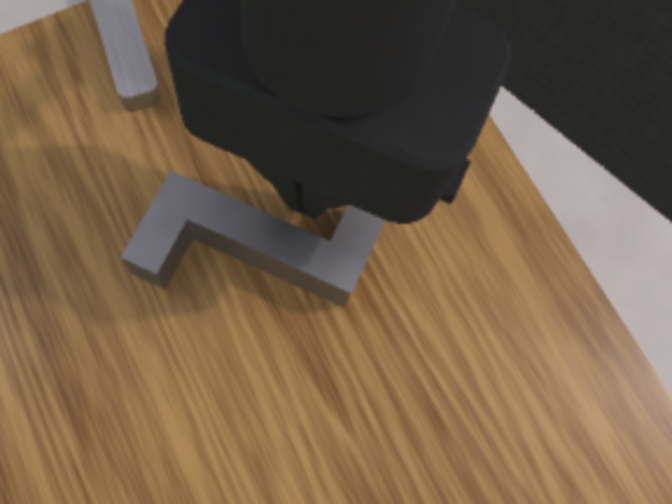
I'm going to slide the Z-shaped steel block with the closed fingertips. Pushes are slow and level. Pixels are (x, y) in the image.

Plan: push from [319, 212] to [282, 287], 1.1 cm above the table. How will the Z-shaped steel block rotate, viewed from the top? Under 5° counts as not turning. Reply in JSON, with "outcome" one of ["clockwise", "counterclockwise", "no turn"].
{"outcome": "clockwise"}
